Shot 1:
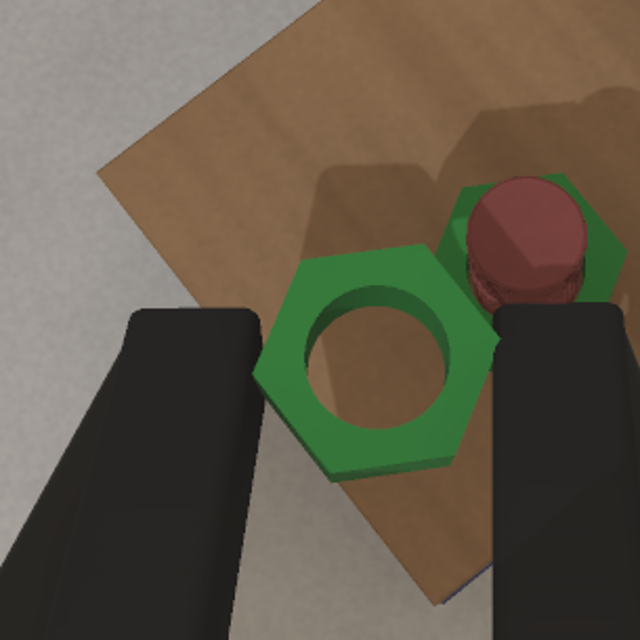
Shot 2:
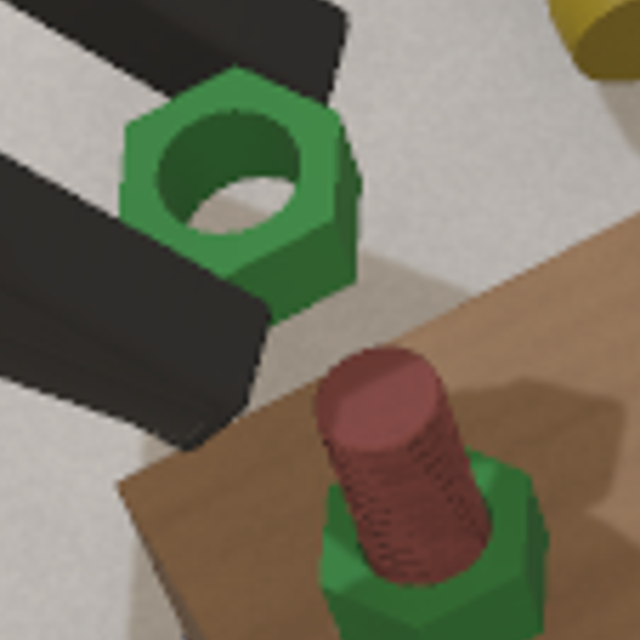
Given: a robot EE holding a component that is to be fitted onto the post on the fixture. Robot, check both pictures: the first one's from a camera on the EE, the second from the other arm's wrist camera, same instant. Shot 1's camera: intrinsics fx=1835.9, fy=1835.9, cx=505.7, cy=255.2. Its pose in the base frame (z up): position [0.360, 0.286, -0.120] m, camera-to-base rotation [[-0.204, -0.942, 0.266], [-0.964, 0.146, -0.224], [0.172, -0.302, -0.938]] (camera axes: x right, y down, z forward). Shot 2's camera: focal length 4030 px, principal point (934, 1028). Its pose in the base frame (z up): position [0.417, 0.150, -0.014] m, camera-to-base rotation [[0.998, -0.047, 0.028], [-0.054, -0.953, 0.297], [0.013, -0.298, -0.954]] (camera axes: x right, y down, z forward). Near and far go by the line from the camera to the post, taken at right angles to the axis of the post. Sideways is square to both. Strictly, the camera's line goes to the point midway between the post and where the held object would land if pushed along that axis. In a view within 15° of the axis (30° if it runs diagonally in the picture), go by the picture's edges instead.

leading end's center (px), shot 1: (376, 373)
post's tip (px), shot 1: (526, 233)
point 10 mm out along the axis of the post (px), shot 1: (527, 203)
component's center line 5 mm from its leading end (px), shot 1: (377, 361)
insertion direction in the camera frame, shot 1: [0.01, 0.17, 0.99]
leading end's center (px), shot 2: (254, 238)
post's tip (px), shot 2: (376, 395)
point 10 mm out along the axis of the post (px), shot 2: (337, 287)
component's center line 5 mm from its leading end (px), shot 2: (235, 189)
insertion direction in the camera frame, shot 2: [0.10, 0.48, 0.87]
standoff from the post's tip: 2.0 mm
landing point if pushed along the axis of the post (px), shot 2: (263, 260)
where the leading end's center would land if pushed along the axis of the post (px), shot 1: (378, 376)
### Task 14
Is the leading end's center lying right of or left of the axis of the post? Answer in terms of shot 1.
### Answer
left
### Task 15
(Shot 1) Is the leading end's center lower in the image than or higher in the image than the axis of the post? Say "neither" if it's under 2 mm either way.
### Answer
lower
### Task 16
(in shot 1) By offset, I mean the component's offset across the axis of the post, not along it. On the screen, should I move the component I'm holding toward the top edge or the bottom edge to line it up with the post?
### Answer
top
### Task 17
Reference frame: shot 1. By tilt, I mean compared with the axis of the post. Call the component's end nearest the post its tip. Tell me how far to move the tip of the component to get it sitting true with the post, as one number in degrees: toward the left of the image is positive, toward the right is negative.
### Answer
-5°
